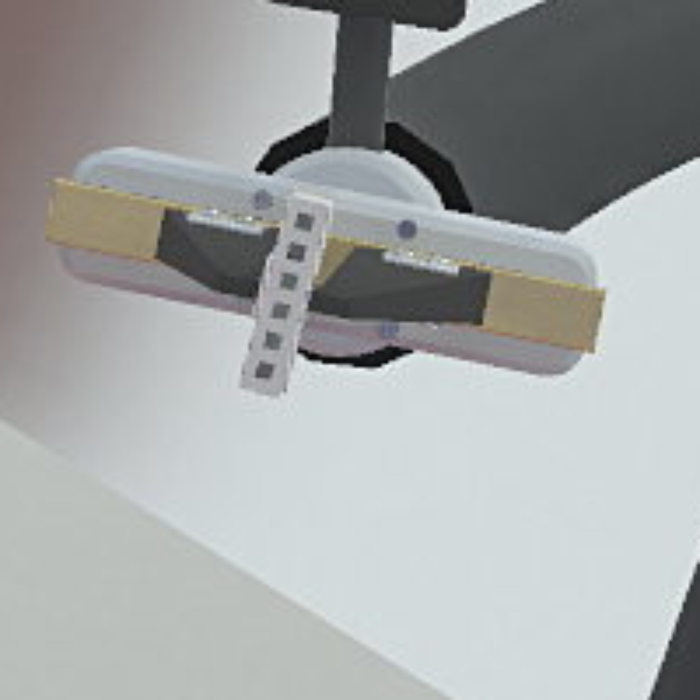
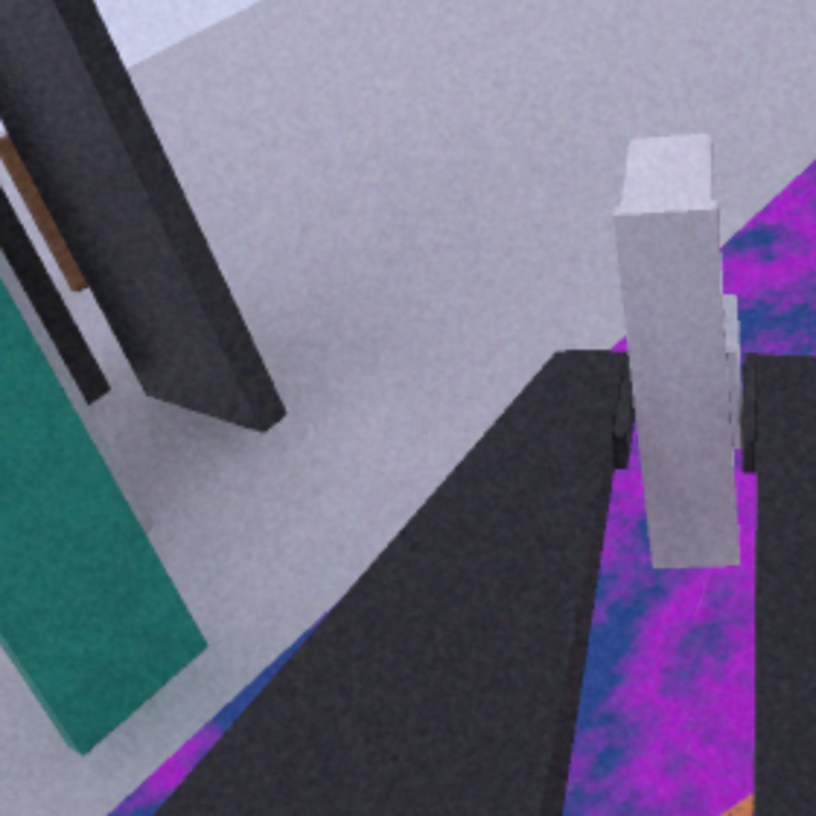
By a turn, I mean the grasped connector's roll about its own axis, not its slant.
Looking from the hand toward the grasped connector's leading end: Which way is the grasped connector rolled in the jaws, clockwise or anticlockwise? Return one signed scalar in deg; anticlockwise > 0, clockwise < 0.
4
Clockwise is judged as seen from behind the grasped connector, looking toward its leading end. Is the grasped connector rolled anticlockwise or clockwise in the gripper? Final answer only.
Anticlockwise
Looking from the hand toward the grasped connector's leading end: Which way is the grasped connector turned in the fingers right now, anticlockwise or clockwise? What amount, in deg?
Anticlockwise, 4 degrees
